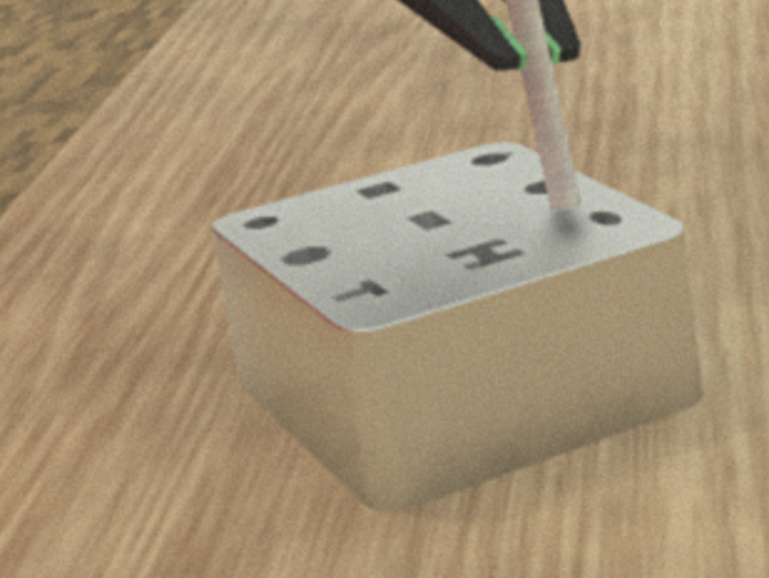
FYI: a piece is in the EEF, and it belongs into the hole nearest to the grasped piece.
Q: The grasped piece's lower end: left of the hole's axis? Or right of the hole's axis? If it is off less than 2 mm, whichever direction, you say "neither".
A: Left

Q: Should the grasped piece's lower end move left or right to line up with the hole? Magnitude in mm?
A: 9.0 mm right

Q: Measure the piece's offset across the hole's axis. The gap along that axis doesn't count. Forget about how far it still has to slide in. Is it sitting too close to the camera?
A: No

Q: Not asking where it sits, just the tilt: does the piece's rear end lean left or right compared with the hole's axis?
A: Left

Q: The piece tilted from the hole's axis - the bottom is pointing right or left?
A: Right

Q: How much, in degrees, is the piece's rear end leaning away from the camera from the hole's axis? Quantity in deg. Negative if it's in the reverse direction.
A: 14.5
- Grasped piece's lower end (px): (566, 206)
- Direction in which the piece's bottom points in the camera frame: [0.21, 0.98, 0.05]
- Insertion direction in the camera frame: [0.11, 0.95, 0.29]
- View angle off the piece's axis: 85.3°
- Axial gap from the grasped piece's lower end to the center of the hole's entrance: 2.2 mm
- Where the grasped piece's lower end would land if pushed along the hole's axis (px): (567, 215)
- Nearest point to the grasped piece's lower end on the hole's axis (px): (604, 209)
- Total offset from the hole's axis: 10.4 mm
